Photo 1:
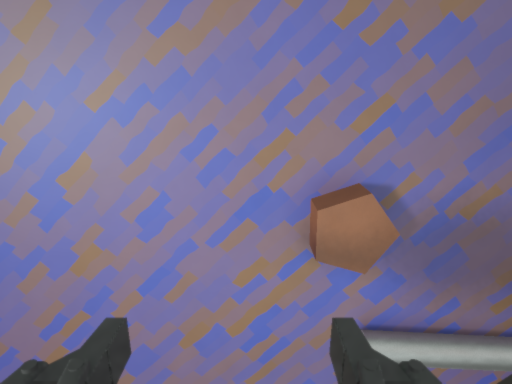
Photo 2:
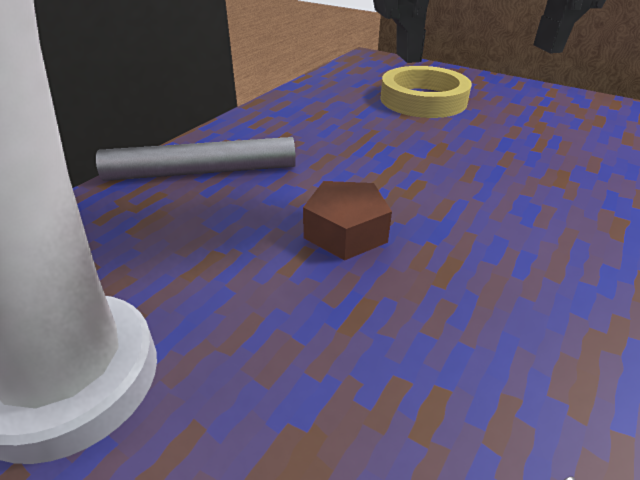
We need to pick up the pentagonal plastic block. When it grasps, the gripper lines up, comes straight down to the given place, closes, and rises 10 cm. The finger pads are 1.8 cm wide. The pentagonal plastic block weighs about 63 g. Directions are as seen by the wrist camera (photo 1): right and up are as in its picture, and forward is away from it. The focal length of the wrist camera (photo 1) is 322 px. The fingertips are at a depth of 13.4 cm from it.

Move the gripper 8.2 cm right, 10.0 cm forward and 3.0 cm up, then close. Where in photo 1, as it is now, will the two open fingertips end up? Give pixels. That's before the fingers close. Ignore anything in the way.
[296, 233] and [411, 233]

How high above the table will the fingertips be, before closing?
2.1 cm

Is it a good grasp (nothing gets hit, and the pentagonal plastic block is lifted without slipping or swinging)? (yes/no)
yes

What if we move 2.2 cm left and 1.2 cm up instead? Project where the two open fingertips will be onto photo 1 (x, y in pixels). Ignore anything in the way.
[76, 306] and [277, 306]

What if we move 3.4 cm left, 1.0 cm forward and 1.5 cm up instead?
[62, 291] and [250, 291]

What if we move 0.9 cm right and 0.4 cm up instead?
[150, 325] and [351, 325]
